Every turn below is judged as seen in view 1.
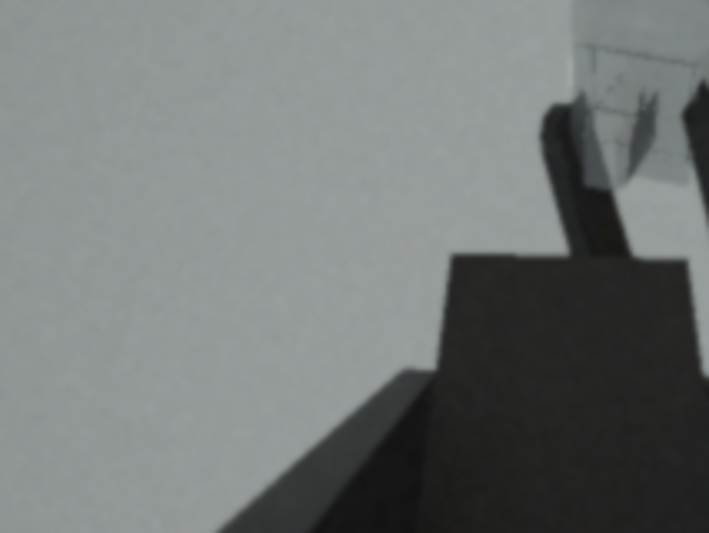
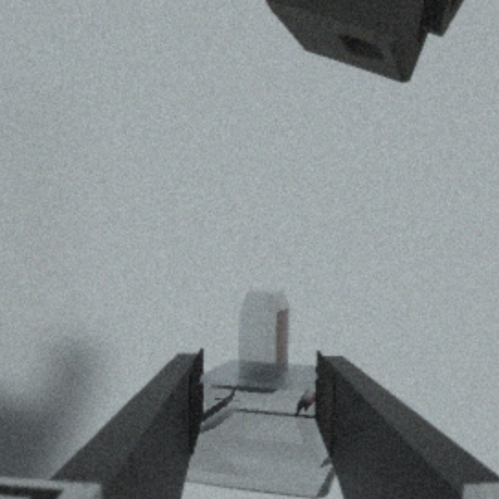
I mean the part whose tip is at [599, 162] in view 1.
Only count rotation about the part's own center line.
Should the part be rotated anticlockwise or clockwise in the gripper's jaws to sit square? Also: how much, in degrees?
Anticlockwise, 17°

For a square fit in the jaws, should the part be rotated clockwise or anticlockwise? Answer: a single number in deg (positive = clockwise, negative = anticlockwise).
-17
